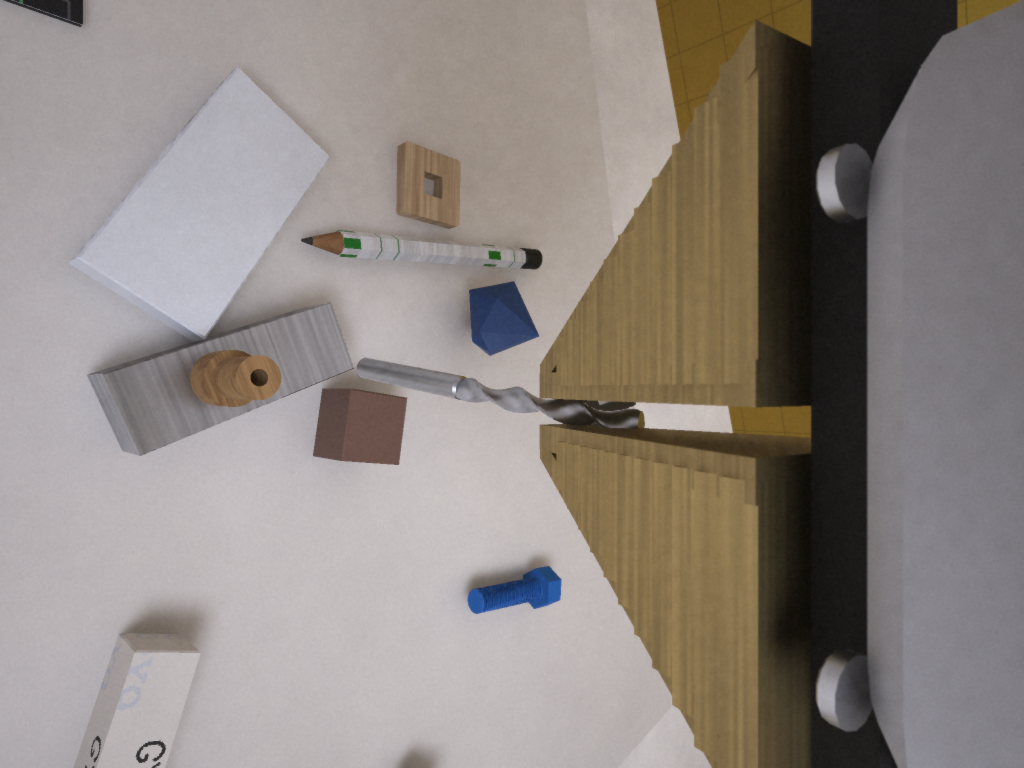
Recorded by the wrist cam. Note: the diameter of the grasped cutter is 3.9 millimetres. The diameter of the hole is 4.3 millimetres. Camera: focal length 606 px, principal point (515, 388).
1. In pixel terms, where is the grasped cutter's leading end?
(364, 367)

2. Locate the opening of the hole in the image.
(259, 377)

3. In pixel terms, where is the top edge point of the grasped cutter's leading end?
(364, 357)

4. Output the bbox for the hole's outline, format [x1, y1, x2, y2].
[250, 368, 268, 386]

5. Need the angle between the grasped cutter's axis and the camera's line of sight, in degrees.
37°

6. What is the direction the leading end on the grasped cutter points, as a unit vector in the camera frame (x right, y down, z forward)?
[-0.76, -0.15, 0.63]

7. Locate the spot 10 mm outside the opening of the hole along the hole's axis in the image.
(277, 377)

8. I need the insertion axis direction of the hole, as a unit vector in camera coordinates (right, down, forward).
[-0.71, 0.00, 0.70]

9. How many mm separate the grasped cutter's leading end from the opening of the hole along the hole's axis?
46.6 mm

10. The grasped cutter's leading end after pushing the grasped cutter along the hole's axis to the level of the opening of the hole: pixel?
(260, 372)

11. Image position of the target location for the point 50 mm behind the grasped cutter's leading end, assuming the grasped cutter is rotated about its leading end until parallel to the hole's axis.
(570, 358)

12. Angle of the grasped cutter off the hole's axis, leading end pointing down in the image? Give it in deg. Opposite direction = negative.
-9

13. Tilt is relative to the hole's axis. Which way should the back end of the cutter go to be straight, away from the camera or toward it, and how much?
Toward the camera, 4 degrees.

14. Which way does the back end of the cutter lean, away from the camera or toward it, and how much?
Away from the camera, 4 degrees.

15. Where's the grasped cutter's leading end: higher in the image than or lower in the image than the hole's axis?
Higher

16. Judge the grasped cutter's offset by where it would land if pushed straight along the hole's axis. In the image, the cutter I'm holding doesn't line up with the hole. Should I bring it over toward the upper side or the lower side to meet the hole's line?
lower
